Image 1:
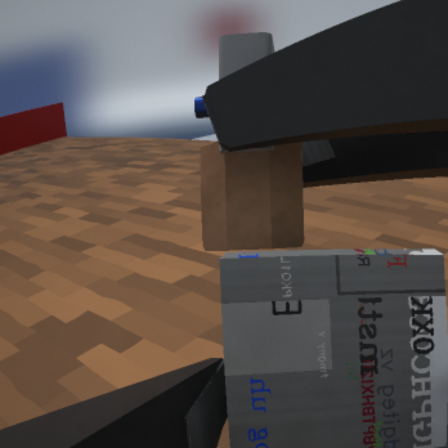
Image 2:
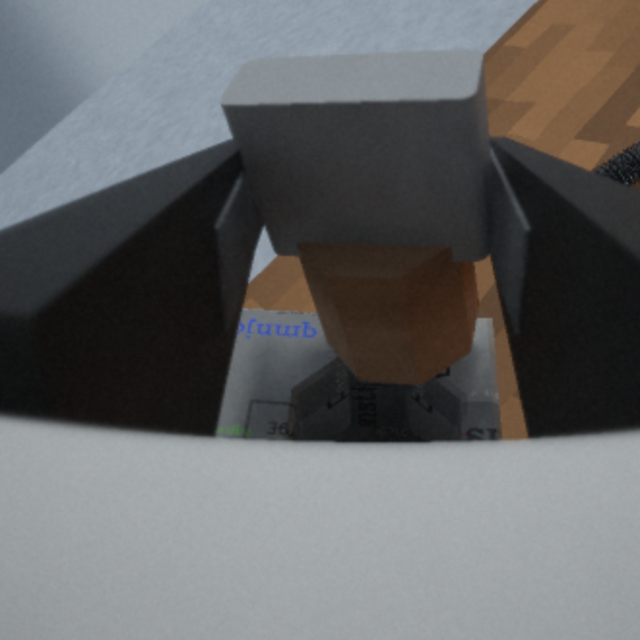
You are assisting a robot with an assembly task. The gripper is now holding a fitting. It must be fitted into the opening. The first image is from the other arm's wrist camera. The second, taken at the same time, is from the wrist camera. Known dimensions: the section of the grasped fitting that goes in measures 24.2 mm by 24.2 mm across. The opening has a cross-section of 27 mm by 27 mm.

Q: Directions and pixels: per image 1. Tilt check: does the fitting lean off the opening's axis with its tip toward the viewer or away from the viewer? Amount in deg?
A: 10° away
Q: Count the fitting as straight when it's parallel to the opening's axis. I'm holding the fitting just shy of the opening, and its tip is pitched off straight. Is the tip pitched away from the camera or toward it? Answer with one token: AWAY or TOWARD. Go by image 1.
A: AWAY
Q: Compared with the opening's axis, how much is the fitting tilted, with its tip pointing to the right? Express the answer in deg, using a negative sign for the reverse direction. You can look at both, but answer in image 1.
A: -1
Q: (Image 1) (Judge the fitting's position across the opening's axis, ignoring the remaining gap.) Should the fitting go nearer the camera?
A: Yes
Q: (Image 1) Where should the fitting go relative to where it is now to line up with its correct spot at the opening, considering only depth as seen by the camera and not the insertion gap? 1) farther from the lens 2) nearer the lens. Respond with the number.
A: 2
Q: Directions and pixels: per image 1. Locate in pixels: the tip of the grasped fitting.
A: (255, 248)
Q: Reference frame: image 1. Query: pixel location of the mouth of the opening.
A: (320, 267)
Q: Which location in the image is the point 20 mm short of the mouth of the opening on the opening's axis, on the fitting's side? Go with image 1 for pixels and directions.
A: (317, 187)
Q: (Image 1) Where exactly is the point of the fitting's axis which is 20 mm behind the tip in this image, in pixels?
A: (252, 168)
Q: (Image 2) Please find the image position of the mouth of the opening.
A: (377, 422)
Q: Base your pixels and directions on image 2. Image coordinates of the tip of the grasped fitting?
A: (404, 328)
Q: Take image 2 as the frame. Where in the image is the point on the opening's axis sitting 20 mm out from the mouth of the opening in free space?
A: (378, 345)
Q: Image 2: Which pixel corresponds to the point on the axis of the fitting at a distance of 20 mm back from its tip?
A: (385, 242)
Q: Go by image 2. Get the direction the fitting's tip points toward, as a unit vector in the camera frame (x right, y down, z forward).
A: [0.16, 0.81, 0.56]
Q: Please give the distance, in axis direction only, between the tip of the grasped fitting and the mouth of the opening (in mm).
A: 5.6
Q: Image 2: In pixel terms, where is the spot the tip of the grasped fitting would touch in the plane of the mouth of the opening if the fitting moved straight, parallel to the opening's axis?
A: (403, 349)
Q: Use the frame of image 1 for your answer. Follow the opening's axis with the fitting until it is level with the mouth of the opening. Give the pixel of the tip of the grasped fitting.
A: (255, 270)
